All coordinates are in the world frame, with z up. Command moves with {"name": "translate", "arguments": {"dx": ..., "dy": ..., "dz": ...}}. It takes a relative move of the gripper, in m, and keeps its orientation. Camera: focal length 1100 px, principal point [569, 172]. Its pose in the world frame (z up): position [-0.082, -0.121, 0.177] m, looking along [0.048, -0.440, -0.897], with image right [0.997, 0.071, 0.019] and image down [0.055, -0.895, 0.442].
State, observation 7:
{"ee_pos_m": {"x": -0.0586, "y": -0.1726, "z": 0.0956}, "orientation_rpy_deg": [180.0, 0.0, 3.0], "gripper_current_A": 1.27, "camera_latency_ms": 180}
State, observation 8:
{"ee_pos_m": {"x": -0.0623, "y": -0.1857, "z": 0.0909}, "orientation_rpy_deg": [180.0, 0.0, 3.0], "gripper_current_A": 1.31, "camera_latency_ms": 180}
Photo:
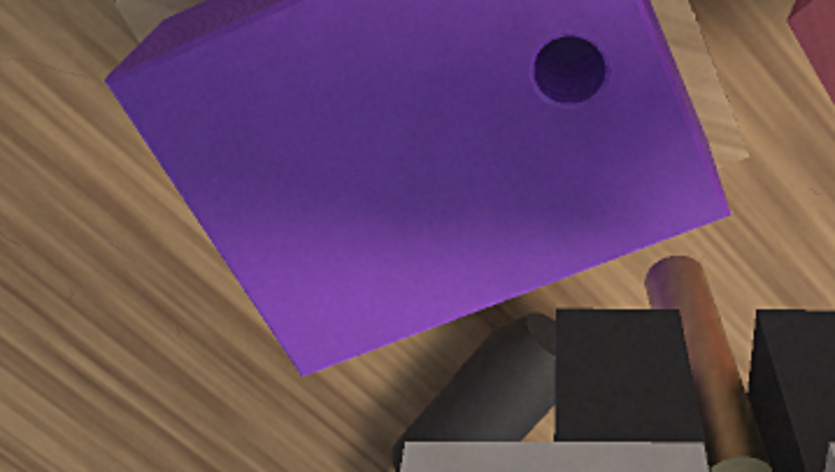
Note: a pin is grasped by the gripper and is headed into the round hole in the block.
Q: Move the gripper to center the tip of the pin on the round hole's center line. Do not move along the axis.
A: {"name": "translate", "arguments": {"dx": -0.0123, "dy": 0.0169, "dz": 0.0000}}

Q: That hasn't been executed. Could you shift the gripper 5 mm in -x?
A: {"name": "translate", "arguments": {"dx": -0.0050, "dy": 0.0000, "dz": 0.0000}}

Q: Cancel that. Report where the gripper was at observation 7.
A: {"x": -0.0586, "y": -0.1726, "z": 0.0956}
